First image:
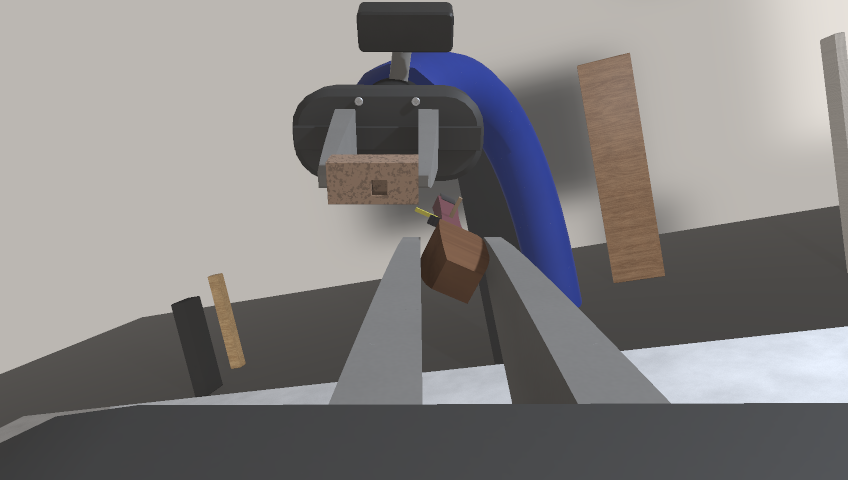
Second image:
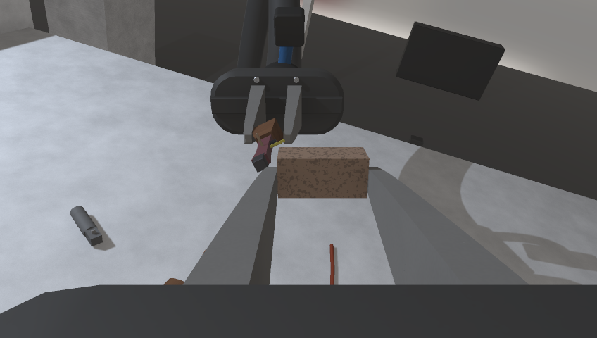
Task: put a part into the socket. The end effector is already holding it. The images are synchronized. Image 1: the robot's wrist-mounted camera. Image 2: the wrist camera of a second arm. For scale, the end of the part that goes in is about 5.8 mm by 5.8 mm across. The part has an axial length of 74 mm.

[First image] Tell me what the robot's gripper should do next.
Roll the part 25 degrees counterclockwise, as seen from its tail end. Move the part 26 mm left and 1 mm to the near side. Then push it straight in.
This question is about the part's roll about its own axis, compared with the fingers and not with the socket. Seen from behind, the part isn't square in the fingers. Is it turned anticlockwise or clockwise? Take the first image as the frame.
clockwise
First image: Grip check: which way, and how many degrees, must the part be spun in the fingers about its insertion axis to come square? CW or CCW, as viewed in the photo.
CCW 25°
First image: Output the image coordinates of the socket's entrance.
x=379, y=187
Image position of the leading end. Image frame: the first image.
x=444, y=201
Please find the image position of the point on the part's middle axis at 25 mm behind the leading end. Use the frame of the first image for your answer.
x=447, y=222
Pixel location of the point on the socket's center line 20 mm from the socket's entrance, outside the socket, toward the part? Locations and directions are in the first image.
x=375, y=201
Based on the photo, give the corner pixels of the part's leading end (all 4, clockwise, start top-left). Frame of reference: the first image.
x=440, y=192, x=454, y=198, x=447, y=211, x=434, y=205
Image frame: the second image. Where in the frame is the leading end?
x=260, y=165
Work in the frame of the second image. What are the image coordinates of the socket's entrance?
x=314, y=169
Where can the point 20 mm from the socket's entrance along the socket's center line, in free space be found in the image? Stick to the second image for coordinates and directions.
x=313, y=155
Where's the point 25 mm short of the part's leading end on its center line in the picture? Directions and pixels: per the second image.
x=264, y=150
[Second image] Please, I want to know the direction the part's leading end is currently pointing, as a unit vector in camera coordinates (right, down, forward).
[0.00, 0.35, -0.94]
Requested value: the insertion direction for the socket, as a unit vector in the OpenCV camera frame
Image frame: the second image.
[0.00, 0.35, -0.94]
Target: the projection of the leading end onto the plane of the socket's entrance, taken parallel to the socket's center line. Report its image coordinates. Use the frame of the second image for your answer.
x=257, y=174
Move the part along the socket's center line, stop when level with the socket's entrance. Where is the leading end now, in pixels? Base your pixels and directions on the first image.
x=443, y=193
